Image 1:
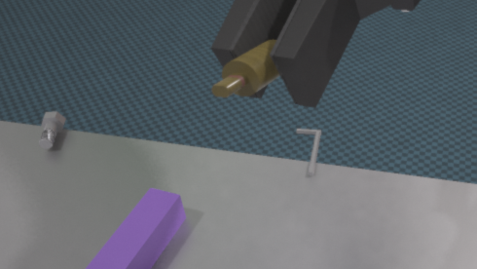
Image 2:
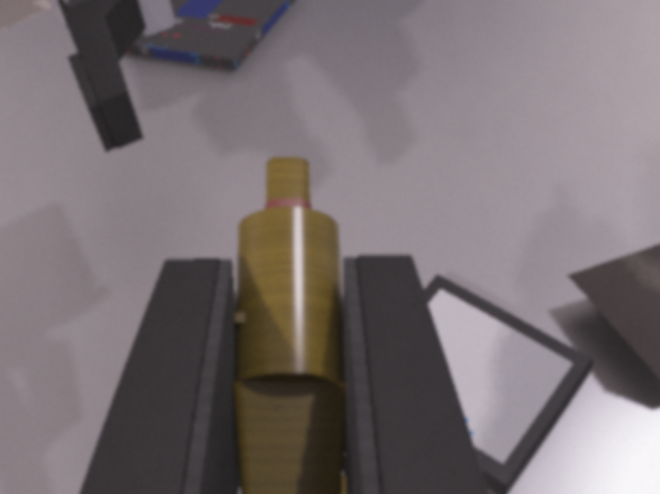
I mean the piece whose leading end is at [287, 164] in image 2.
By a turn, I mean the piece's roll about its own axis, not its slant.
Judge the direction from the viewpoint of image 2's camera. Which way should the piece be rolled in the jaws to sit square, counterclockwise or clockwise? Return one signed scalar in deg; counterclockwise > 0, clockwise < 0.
6

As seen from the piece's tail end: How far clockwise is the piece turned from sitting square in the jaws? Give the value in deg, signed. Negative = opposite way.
6
